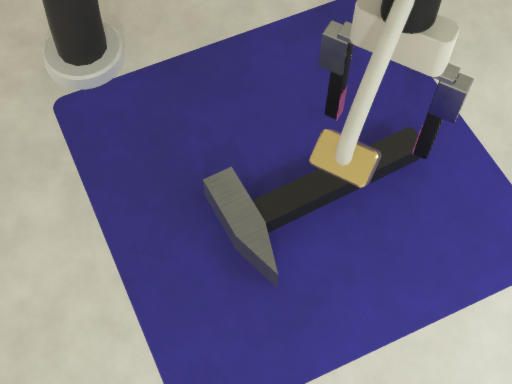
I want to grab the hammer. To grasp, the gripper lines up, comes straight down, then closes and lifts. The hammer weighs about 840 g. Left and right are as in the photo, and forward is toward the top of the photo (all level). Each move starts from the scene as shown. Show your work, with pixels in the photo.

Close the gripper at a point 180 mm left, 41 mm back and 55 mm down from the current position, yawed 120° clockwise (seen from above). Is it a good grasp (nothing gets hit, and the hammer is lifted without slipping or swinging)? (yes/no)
Open fingertips: [157, 214] and [226, 179]
Their height above the table: 10 mm
Way in: a finger hits the hammer at [226, 169].
Answer: no

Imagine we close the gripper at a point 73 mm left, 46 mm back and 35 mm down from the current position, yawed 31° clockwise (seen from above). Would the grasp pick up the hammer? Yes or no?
Open fingertips: [280, 161] and [322, 222]
Their height above the table: 30 mm
Way in: clear.
Between the pads: nothing. They close 7 mm short of it.
Answer: No
